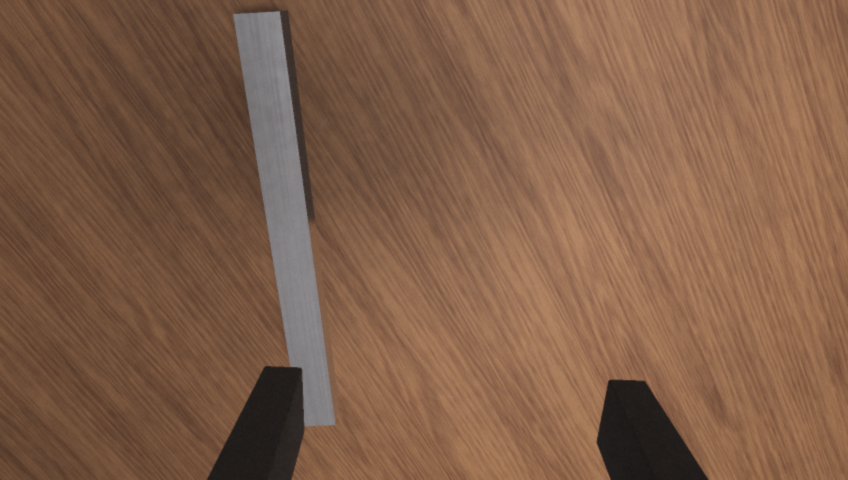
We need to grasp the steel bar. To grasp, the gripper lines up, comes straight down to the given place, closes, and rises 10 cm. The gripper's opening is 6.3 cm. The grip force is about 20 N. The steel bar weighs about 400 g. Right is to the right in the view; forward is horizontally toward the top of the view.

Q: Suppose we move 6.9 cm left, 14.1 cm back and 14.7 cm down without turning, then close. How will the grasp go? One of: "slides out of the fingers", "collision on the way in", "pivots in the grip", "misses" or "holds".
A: misses

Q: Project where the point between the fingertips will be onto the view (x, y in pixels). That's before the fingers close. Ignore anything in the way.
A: (303, 447)

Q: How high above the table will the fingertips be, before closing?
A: 0.8 cm
